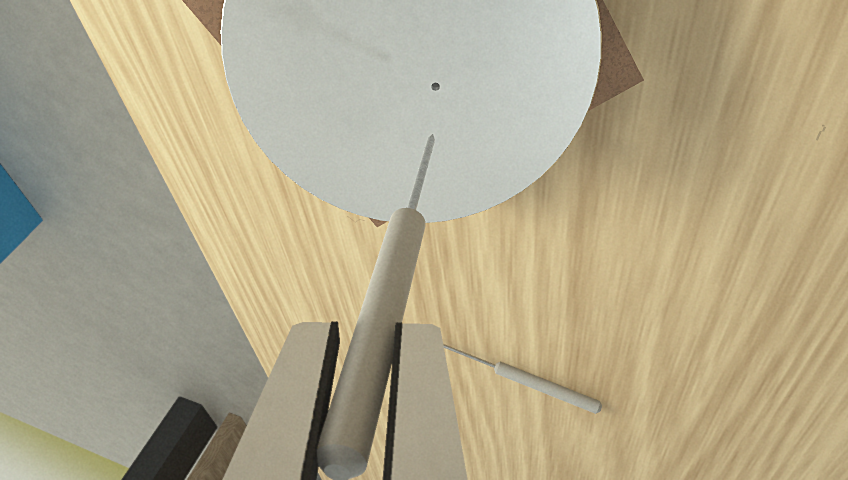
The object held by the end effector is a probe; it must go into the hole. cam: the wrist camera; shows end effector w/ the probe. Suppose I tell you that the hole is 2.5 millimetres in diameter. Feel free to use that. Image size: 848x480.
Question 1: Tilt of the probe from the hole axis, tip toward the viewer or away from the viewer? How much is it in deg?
0°

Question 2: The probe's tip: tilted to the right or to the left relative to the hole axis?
right

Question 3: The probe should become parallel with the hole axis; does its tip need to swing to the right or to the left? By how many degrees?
7° left

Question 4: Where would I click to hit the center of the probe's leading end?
[432, 134]

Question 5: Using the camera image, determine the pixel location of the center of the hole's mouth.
[435, 86]

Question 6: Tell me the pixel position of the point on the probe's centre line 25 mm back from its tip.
[418, 185]

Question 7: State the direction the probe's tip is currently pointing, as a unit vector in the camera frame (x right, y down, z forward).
[0.14, -0.58, 0.80]

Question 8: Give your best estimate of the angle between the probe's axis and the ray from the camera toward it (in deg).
28

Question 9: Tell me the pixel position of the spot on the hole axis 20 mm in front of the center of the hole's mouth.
[434, 117]

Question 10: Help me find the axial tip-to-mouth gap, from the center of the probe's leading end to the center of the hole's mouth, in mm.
29

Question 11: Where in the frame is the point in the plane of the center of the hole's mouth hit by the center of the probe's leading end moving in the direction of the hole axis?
[434, 88]

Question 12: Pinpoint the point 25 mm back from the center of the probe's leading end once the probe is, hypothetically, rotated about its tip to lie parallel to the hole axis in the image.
[431, 186]

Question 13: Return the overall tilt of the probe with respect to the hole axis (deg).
7
